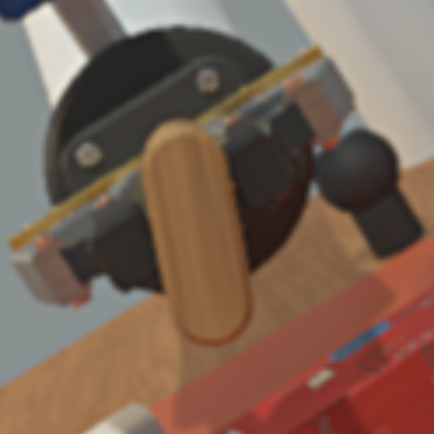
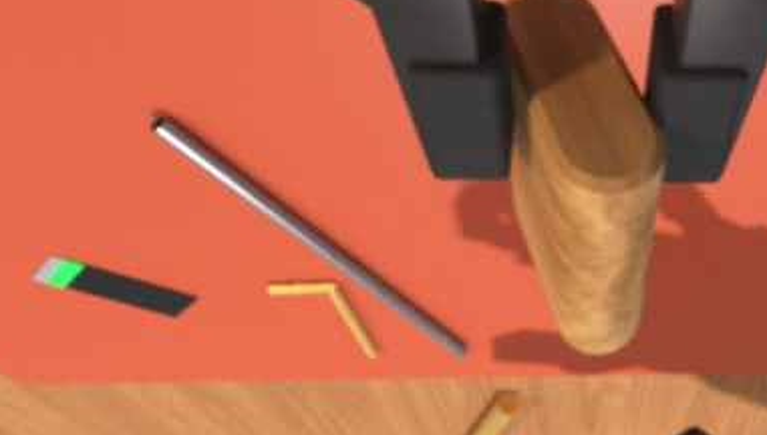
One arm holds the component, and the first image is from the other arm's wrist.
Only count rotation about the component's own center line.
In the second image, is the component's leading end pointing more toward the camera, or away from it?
Away
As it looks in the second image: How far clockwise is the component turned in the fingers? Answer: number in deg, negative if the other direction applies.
-21
